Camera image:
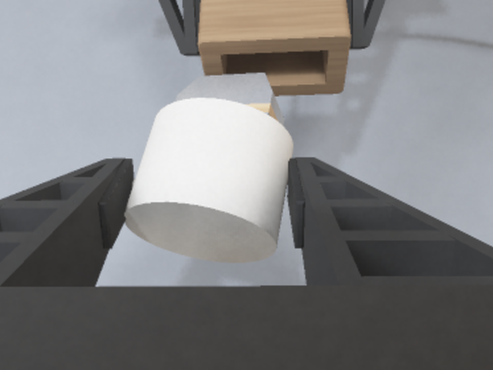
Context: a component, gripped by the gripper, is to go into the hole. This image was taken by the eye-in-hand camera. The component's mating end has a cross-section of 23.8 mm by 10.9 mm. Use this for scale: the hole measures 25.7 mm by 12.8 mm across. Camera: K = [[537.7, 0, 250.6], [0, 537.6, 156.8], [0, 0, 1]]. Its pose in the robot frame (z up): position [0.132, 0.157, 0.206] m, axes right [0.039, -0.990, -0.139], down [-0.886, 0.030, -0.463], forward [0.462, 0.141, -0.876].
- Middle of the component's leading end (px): (236, 84)
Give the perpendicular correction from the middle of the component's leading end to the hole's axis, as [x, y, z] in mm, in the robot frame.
[0.4, -9.4, -1.0]
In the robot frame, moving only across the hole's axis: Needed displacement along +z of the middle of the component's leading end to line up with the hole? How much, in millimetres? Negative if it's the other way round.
-1.0
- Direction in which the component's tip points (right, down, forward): [0.18, -0.85, 0.49]
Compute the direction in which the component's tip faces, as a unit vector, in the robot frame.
[0.99, -0.14, -0.06]
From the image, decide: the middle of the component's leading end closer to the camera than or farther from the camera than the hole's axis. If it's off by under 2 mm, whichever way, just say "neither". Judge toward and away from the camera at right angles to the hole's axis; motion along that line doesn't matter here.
neither
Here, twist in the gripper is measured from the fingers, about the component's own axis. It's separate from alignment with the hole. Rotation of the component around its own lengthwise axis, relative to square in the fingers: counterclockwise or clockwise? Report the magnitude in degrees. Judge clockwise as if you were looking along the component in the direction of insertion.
Counterclockwise, 17°
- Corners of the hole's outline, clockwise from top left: (220, 54), (328, 50), (325, 83), (225, 87)
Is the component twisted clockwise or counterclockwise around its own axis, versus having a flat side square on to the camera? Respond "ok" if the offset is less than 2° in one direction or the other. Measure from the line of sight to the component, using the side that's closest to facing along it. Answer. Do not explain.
Counterclockwise
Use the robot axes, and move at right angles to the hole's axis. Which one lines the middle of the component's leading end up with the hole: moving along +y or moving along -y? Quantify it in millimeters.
-y, 9.4 mm
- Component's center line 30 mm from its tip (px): (209, 194)
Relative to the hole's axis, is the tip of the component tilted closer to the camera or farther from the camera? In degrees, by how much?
0°
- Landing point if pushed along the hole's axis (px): (236, 70)
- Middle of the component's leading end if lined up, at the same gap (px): (275, 83)
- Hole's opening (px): (274, 69)
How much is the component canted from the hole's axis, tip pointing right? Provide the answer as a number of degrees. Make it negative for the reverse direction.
10
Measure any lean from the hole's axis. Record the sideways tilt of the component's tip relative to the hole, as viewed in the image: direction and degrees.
Right, 10°
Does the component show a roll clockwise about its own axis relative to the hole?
No
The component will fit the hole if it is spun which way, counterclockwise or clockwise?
clockwise
